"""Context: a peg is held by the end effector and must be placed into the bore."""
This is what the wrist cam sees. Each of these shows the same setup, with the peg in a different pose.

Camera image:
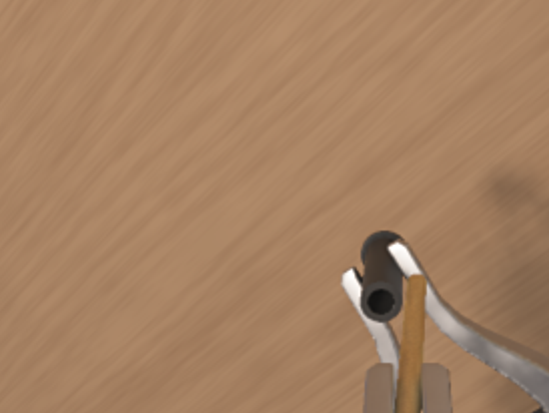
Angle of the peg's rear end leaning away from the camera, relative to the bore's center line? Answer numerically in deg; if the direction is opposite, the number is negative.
0

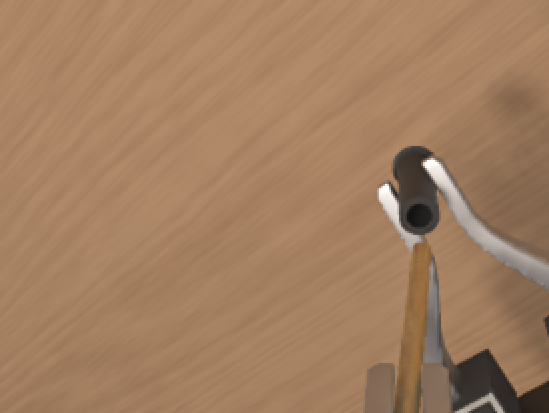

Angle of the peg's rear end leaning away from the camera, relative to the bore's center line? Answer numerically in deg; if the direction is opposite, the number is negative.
4

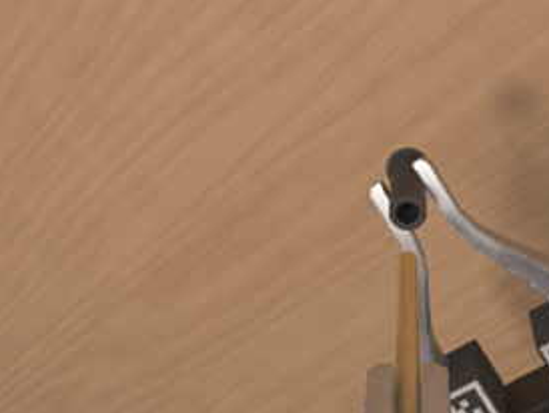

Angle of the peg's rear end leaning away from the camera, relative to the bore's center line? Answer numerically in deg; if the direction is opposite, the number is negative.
0

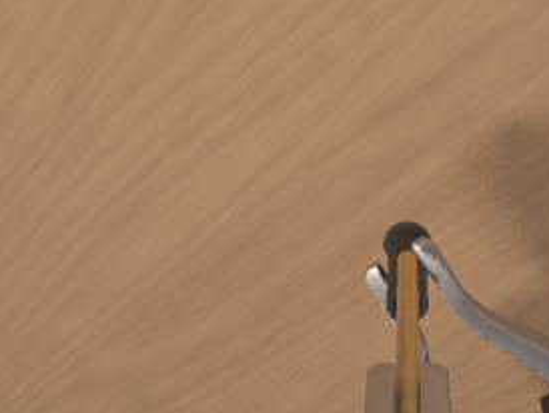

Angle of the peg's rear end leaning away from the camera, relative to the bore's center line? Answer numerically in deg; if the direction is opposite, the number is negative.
0

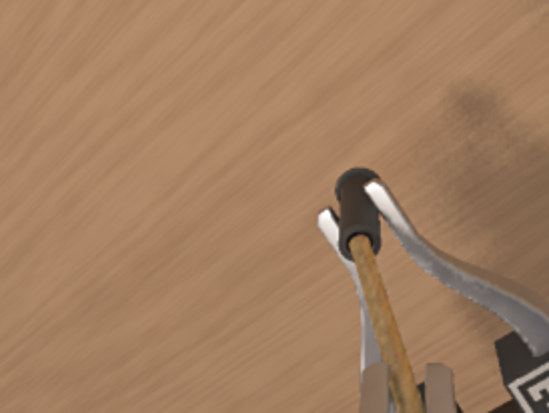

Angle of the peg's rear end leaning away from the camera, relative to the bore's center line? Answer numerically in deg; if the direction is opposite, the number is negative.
7

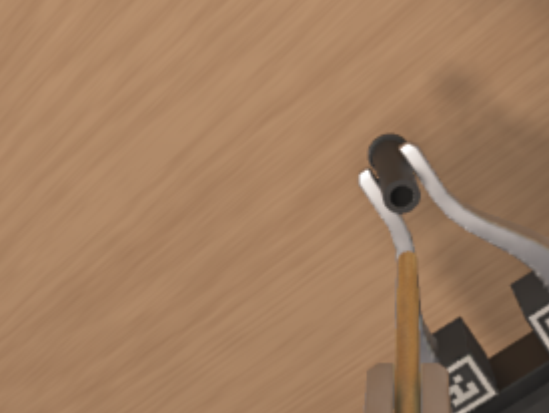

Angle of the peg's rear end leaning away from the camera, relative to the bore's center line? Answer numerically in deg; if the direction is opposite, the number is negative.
-3

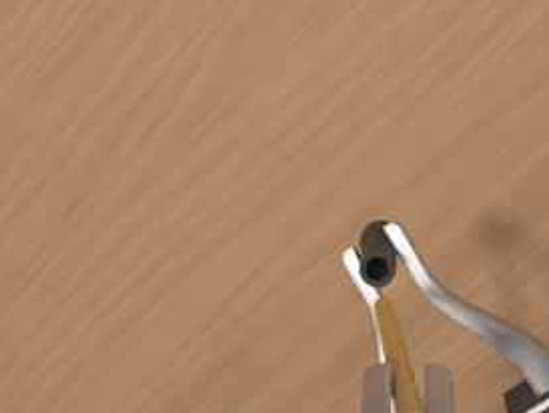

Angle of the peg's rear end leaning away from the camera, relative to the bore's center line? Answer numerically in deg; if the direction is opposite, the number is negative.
-1

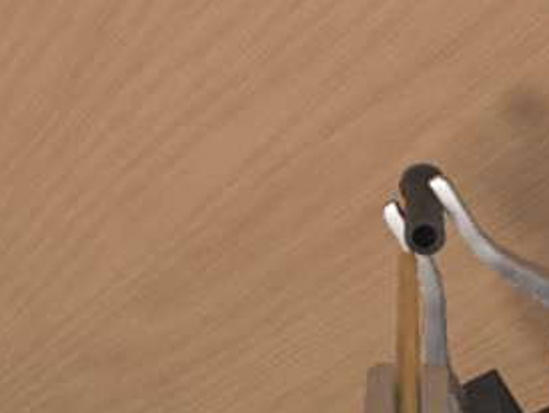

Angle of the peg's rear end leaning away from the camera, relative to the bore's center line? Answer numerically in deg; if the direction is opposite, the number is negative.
0
